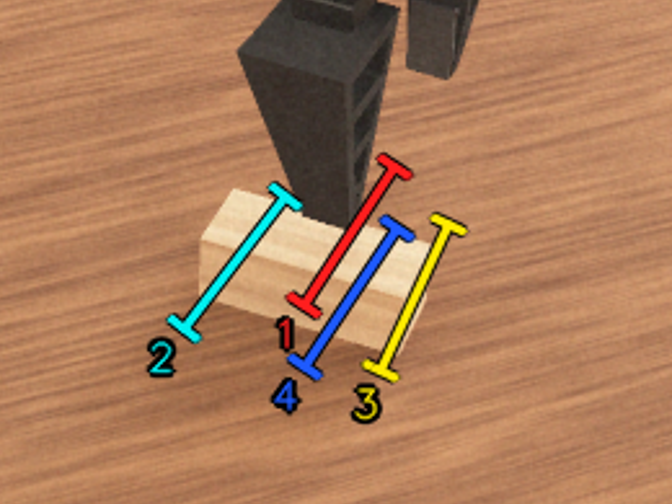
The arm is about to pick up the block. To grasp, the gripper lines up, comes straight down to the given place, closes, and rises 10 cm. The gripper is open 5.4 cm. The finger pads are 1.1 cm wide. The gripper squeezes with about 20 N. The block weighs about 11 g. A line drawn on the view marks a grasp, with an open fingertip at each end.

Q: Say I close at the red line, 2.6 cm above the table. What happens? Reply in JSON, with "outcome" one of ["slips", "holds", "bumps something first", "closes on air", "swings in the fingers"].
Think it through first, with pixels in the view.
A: Open fingertips: [304, 305] and [394, 166]
Way in: clear.
Between the pads: nothing. They close 0.7 cm short of it.
Answer: {"outcome": "closes on air"}
